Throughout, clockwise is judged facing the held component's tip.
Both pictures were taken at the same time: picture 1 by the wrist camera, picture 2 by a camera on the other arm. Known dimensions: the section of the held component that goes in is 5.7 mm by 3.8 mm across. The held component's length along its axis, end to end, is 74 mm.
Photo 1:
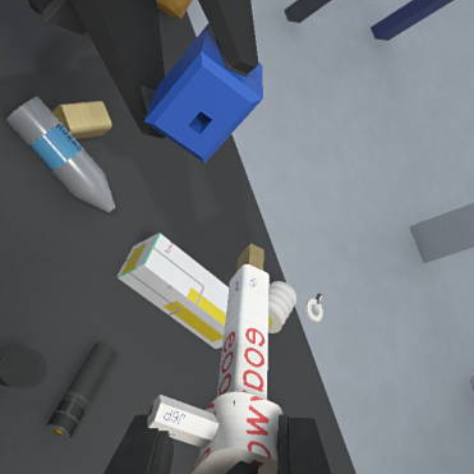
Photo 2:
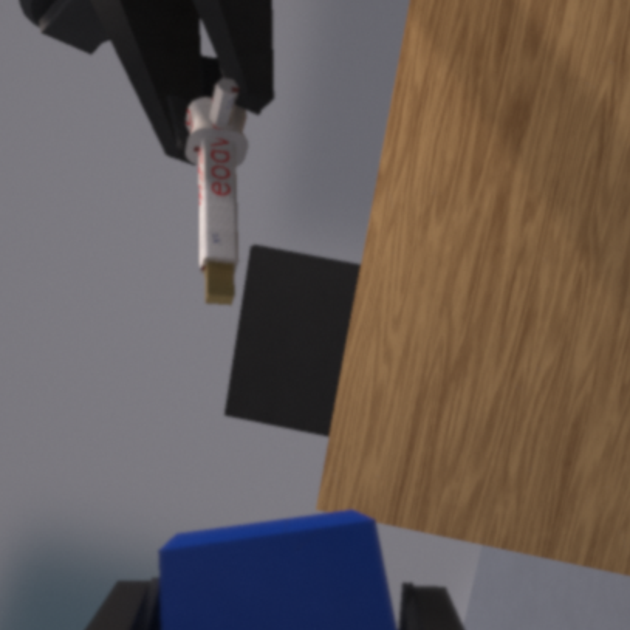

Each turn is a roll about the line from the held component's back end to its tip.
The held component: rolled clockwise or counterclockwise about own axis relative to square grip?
counterclockwise
